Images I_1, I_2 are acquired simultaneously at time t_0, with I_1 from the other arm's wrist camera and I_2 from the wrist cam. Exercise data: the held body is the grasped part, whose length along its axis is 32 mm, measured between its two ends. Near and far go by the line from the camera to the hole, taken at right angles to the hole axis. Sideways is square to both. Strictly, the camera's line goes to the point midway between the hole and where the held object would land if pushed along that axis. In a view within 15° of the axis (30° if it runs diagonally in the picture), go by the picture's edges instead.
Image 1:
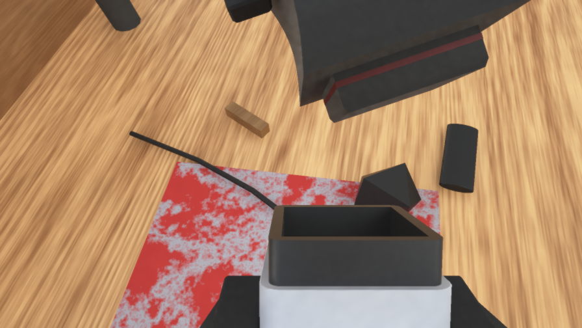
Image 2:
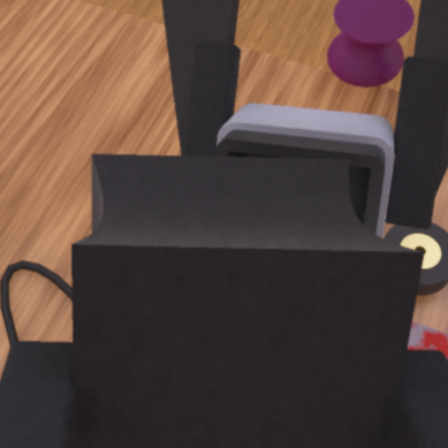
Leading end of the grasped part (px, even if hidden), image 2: (208, 264)
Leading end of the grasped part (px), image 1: (397, 99)
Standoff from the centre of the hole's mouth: 22.9 mm
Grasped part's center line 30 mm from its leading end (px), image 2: (231, 400)
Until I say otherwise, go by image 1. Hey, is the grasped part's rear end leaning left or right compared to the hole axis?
Left
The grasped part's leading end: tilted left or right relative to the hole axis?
Right
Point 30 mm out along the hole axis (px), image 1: (347, 61)
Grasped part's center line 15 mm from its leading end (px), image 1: (372, 22)
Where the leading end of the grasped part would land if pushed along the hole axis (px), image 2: (238, 212)
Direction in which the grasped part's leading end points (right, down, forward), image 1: [0.32, 0.95, 0.03]
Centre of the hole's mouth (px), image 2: (291, 224)
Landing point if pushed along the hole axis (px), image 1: (394, 220)
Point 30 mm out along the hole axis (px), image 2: (263, 302)
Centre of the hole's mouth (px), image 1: (345, 219)
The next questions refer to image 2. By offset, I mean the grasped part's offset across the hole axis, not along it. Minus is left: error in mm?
-9.2 mm
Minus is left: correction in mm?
9.2 mm
